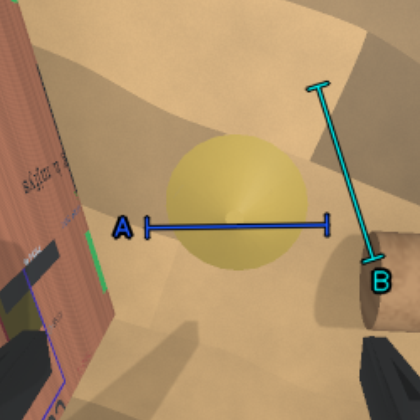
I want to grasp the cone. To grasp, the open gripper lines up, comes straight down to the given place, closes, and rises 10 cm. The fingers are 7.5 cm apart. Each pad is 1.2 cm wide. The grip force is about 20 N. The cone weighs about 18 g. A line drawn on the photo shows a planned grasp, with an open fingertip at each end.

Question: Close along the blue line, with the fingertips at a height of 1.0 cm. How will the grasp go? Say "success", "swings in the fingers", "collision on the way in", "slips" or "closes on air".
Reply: slips
